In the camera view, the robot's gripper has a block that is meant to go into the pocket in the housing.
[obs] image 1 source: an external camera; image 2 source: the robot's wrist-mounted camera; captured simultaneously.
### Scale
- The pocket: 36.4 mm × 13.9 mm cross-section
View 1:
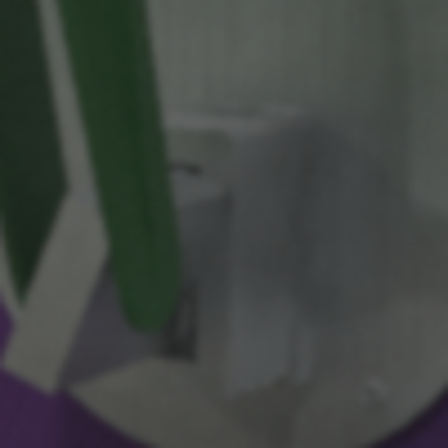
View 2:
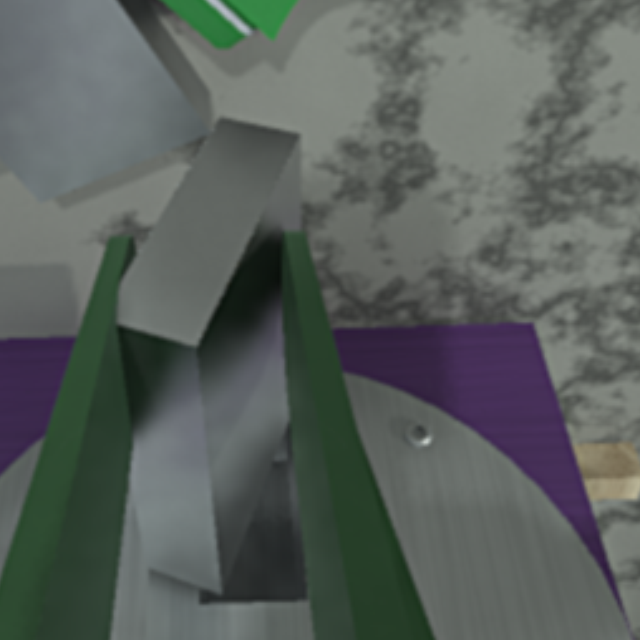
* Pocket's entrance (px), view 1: x=163, y=261
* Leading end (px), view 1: x=173, y=260
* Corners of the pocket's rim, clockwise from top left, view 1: x=130, y=160, x=198, y=165, x=197, y=362, x=128, y=355
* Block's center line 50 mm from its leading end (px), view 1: x=58, y=294
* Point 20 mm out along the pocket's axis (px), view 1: x=117, y=273
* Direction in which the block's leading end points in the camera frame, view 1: [0.51, 0.00, 0.86]
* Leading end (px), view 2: x=229, y=470
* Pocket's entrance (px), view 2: x=248, y=471
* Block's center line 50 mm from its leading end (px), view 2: x=209, y=217
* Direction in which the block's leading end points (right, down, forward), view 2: [0.05, 0.78, 0.62]
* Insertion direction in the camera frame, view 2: [0.03, 0.78, 0.63]
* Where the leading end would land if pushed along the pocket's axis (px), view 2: x=230, y=475
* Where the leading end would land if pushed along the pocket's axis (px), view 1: x=176, y=259
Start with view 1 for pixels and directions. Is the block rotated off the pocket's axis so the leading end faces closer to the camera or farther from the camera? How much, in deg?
Farther, 1°
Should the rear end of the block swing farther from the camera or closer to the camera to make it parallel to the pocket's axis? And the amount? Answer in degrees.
Farther, 1°
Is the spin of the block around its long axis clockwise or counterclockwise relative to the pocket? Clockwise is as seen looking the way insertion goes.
Clockwise
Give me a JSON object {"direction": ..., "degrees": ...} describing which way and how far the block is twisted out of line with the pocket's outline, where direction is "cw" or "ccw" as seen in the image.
{"direction": "cw", "degrees": 22}
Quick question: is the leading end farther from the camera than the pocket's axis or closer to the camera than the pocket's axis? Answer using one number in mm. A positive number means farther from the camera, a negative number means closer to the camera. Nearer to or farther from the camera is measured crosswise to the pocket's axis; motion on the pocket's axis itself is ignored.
-2.7
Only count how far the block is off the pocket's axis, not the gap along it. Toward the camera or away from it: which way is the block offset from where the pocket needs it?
Toward
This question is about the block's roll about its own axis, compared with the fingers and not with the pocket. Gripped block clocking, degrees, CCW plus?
-22°
